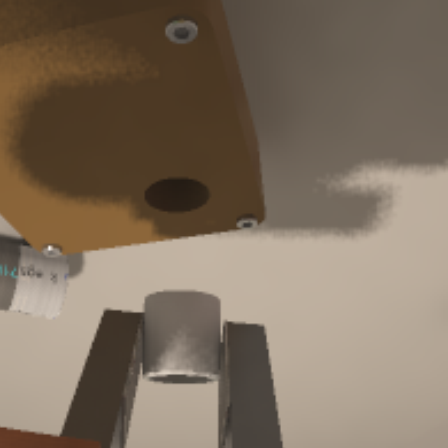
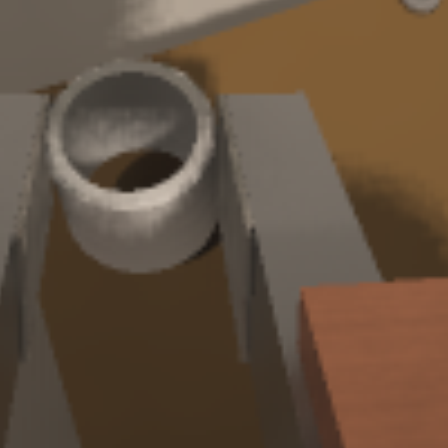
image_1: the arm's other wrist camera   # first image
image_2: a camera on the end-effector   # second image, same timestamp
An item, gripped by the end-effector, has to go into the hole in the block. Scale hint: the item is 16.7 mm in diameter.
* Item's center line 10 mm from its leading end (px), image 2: (135, 163)
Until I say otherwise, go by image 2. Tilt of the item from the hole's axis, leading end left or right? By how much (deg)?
Left, 4.5°
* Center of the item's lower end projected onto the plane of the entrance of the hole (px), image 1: (178, 174)
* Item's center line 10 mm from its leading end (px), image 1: (181, 345)
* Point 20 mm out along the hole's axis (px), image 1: (178, 265)
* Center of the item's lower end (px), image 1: (182, 300)
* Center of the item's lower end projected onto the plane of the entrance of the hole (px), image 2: (171, 272)
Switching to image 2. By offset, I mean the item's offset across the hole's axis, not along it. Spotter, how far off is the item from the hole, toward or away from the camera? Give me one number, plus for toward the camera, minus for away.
+9.2 mm
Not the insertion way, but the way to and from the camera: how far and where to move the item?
9.2 mm farther from the camera
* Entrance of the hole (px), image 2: (172, 204)
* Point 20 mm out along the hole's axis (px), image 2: (156, 158)
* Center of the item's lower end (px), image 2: (142, 202)
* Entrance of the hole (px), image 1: (177, 195)
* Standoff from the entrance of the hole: 33.1 mm
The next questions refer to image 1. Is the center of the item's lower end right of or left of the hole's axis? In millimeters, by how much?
Right, 0.6 mm
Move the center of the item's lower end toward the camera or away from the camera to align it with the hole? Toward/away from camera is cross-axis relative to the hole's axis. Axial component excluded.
Away
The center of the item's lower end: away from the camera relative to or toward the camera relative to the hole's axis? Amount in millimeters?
Toward, 9.7 mm
